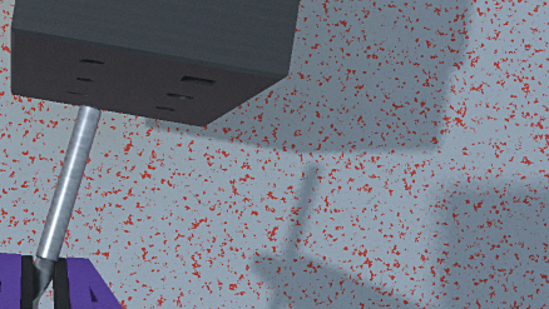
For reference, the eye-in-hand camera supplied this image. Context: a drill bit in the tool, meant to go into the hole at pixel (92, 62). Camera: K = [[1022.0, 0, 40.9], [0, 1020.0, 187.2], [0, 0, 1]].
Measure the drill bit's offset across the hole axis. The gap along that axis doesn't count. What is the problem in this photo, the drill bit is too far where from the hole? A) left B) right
B
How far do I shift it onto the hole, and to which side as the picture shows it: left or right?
1.1 mm to the left
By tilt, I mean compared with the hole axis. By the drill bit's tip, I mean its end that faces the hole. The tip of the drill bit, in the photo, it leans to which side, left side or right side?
right
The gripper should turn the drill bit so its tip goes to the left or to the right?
So the tip goes to the left.
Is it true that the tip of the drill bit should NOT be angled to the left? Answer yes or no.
no
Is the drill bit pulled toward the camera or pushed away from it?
pulled
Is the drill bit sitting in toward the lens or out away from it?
in
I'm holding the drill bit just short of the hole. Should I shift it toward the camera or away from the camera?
I should shift it away from the camera.
